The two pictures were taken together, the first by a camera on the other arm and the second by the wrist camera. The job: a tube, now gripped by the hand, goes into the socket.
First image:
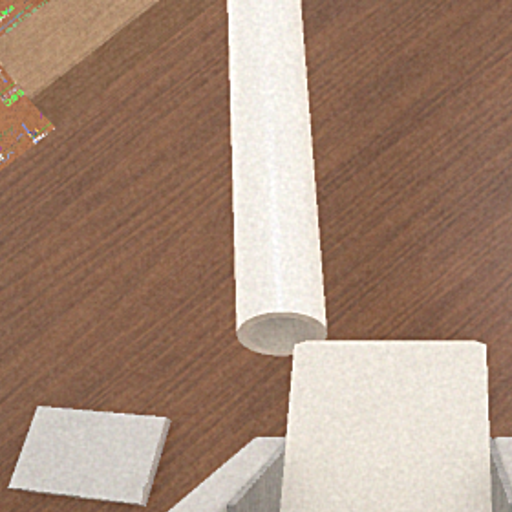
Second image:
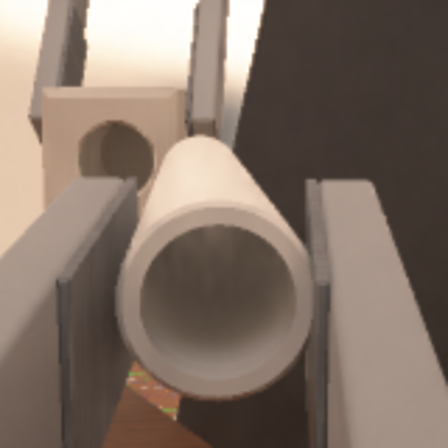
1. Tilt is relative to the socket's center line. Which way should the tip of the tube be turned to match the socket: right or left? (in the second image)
Right
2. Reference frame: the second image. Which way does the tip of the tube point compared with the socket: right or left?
Left
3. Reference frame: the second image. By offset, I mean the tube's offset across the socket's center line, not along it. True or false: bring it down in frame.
False
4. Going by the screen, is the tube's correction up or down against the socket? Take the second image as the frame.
The correction is up on the screen.
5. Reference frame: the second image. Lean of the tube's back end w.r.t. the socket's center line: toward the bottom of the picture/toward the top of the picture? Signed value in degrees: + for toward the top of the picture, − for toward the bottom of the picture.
1
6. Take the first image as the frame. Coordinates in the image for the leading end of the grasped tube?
(282, 334)
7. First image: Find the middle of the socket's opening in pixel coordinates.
(386, 379)
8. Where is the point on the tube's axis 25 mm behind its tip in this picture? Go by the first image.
(276, 229)
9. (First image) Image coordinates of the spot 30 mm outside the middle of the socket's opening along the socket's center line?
(390, 247)
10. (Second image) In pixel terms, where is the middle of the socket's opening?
(115, 161)
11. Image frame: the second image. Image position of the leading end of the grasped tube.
(200, 175)
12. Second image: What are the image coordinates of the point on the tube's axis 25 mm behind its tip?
(201, 185)
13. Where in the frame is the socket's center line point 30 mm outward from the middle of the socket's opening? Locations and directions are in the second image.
(86, 175)
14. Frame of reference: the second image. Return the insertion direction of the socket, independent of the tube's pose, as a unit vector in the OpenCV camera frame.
[0.05, -0.09, 0.99]
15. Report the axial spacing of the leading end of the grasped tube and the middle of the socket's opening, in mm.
11
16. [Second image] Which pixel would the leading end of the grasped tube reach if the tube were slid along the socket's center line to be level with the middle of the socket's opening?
(205, 170)
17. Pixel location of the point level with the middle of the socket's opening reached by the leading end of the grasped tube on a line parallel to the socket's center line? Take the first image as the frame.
(278, 383)
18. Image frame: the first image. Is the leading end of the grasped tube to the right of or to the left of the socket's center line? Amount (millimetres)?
20 mm left
